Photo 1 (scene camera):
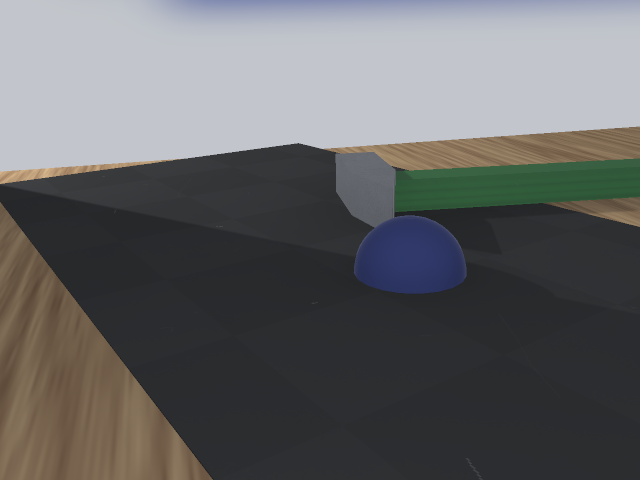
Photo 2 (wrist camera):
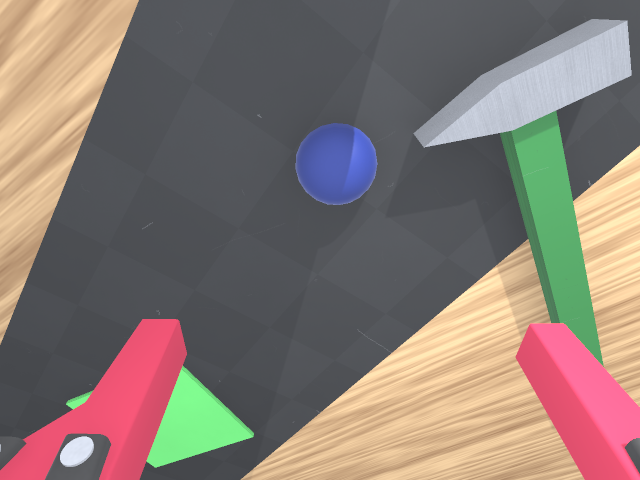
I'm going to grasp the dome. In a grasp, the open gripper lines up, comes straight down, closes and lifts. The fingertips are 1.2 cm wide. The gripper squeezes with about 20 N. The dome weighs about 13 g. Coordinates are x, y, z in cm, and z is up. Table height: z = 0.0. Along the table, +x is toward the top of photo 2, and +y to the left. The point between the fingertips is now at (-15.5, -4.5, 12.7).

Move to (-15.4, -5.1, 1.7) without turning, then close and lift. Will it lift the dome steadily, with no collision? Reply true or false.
false

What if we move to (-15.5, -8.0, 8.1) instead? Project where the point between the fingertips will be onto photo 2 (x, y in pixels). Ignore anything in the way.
(442, 239)

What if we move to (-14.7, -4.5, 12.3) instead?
(353, 303)
